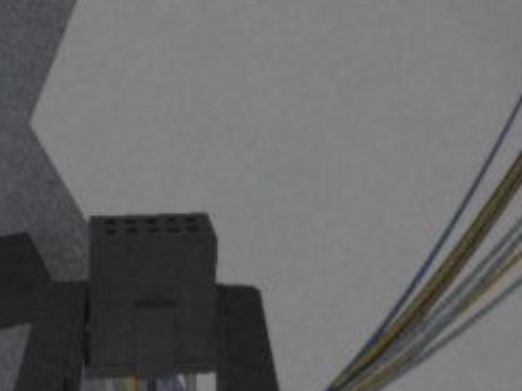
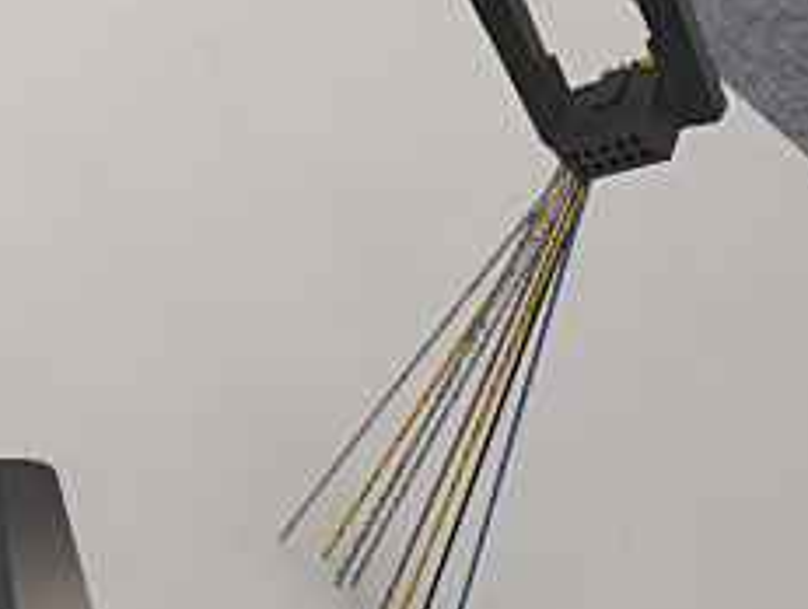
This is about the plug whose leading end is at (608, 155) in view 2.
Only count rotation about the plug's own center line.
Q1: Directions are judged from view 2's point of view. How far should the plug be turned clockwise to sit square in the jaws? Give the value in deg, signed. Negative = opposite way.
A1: 8
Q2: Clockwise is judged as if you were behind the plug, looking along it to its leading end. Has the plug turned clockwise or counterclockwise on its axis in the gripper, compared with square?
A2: clockwise
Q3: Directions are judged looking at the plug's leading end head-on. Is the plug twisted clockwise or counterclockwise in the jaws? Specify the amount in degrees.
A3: 8° counterclockwise
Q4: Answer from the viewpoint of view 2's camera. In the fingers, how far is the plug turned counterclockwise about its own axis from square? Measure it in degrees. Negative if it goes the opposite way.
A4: 8
